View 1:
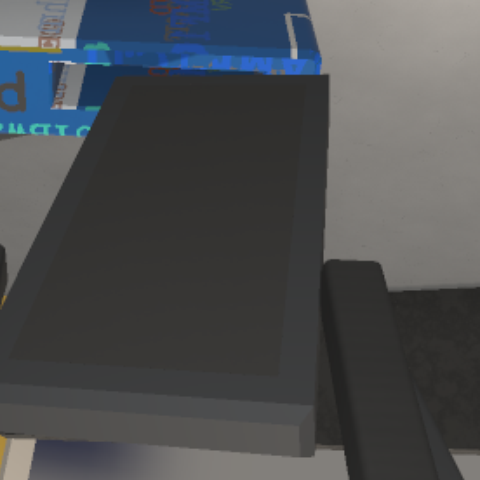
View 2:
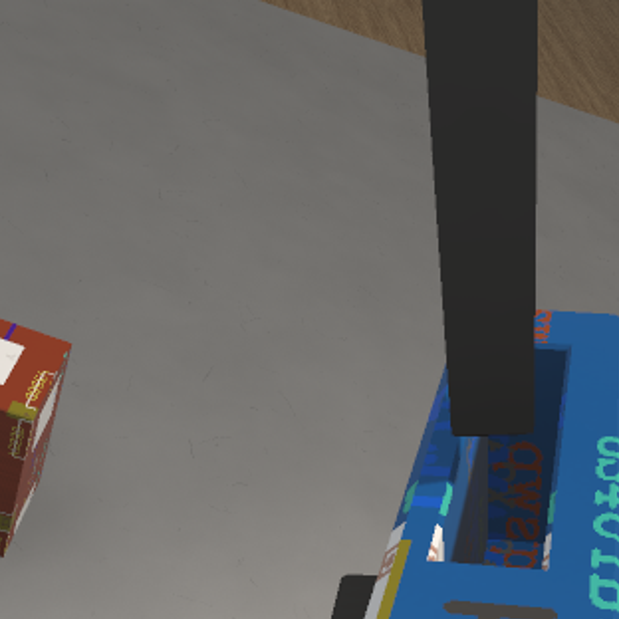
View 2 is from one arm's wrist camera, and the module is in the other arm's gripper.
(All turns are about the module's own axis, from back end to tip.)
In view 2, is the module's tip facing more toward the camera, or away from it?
Away

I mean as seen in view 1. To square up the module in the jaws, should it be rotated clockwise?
Yes

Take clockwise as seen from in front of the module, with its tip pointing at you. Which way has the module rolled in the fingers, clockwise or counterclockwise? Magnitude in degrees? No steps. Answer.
7.9° clockwise
